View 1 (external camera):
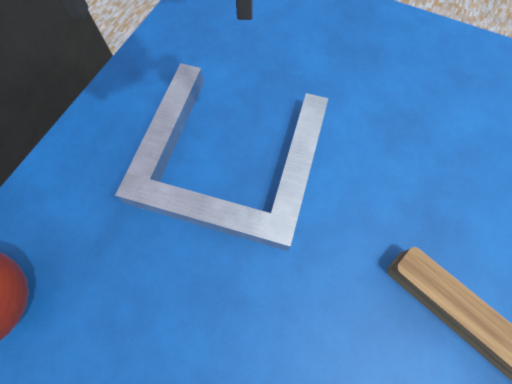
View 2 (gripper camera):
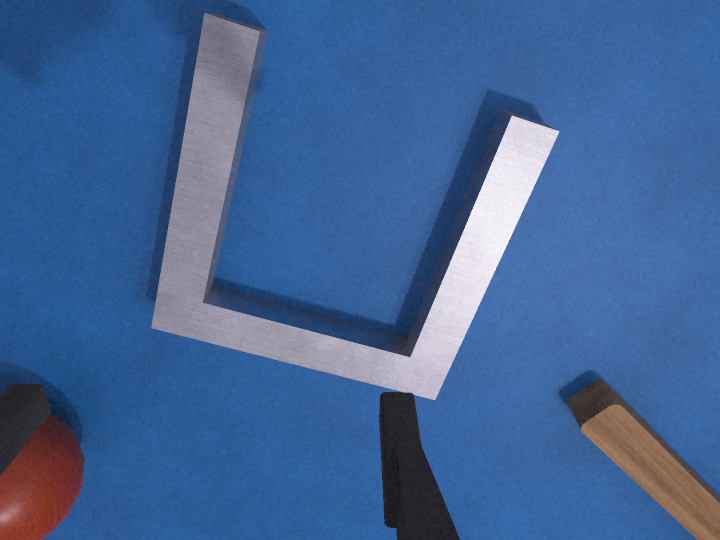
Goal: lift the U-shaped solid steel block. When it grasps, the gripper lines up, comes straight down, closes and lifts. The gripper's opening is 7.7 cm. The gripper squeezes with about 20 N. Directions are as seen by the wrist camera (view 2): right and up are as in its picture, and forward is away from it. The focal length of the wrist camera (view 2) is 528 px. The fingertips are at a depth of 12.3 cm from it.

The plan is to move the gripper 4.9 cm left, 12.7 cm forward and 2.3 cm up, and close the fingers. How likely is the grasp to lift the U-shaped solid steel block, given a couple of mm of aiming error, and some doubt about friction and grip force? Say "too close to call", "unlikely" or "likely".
unlikely
